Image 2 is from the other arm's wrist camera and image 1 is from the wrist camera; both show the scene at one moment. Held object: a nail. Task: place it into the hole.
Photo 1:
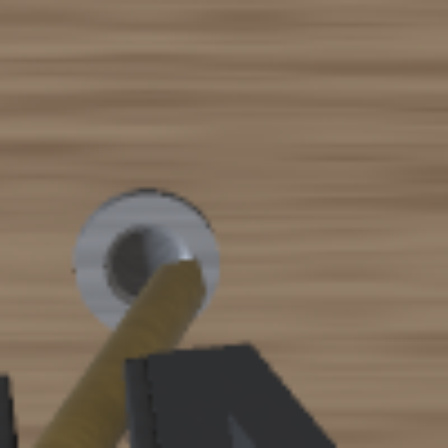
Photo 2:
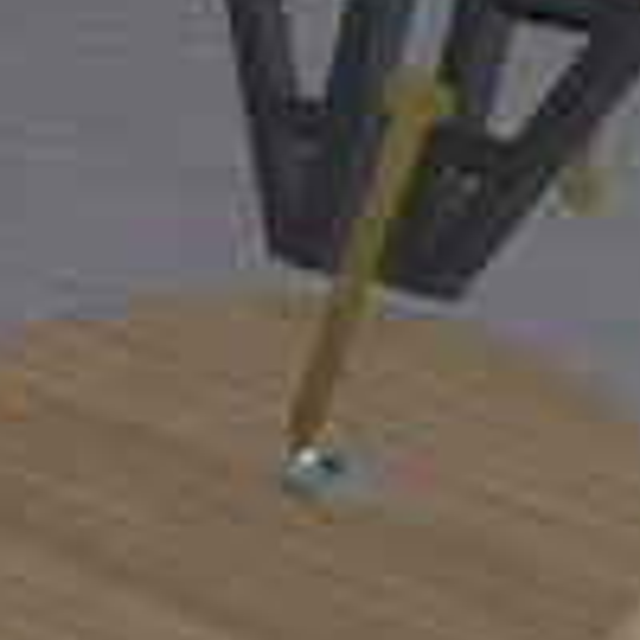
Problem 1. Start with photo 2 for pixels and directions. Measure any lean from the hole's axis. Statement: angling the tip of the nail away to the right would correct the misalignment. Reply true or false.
true
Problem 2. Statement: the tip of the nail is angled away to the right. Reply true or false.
false
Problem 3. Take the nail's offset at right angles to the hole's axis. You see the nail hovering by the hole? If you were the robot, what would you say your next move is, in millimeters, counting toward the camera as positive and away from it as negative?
+1.2 mm
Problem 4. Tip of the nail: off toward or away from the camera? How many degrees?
Away, 8°
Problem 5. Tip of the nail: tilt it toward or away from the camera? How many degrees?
Toward, 8°
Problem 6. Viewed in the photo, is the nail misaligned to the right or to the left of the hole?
Left
